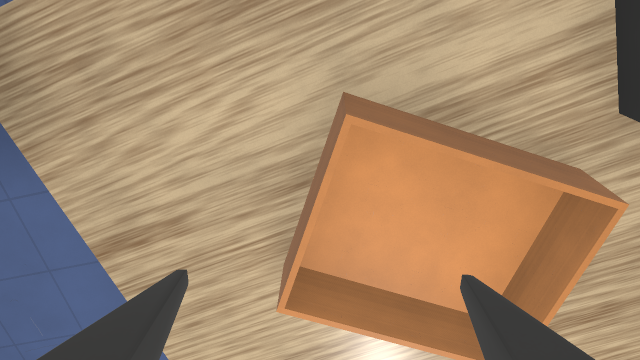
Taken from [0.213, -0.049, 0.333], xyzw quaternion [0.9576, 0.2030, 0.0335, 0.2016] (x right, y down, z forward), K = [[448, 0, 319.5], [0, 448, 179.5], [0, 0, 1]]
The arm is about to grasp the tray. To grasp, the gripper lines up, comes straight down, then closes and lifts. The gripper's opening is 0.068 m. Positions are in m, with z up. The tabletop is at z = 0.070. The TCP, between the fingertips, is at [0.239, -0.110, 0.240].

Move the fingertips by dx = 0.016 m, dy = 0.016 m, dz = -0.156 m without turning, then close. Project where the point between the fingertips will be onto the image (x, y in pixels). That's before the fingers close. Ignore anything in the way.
[363, 98]

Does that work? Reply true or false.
false
